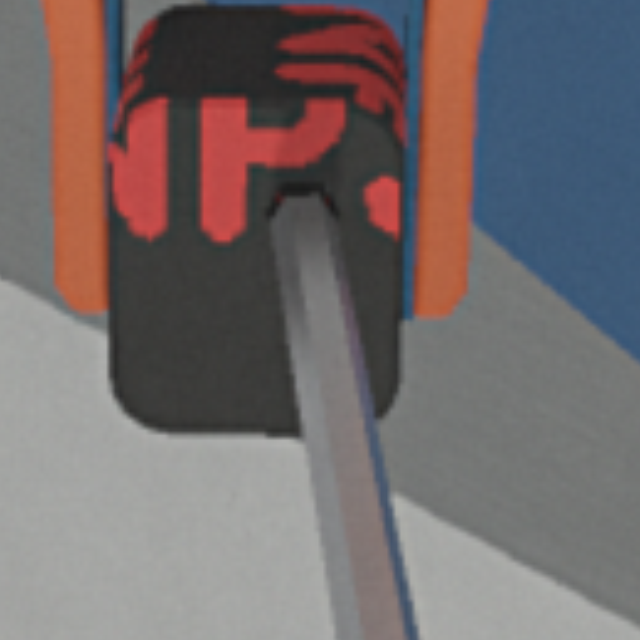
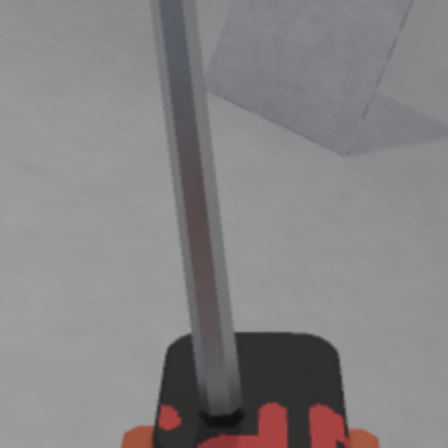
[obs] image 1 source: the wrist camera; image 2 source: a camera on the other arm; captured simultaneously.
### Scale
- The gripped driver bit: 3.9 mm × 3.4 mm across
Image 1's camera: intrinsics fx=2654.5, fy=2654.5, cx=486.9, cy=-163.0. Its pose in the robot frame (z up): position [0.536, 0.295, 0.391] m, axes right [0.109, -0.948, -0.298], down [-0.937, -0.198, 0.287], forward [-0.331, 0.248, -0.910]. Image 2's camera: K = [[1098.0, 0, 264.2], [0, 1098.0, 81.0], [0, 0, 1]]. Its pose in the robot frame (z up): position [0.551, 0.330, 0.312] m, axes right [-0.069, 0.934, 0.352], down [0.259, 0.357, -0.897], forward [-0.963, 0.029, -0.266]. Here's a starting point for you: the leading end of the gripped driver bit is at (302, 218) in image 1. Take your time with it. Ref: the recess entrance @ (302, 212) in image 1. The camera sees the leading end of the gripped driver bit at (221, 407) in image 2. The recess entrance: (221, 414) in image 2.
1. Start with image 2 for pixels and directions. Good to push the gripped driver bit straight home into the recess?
Not yet. Swing the gripped driver bit's back end 7° to the right and 5° toward the viewer, pivoting on its tip. Then guide it straight in.
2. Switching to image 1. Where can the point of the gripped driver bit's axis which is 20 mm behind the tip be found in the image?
(336, 410)
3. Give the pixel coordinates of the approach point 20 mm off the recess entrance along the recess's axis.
(291, 376)
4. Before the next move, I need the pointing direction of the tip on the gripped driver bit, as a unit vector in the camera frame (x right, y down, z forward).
[-0.16, -0.38, 0.91]
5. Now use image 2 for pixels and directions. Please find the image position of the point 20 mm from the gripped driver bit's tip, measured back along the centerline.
(197, 204)
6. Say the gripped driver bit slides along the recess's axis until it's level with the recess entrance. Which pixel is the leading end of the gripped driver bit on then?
(221, 414)
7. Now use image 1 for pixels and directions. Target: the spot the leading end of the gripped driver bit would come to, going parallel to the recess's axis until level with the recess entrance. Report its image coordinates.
(302, 213)
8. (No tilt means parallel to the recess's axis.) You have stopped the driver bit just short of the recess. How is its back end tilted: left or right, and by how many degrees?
Right, 7°
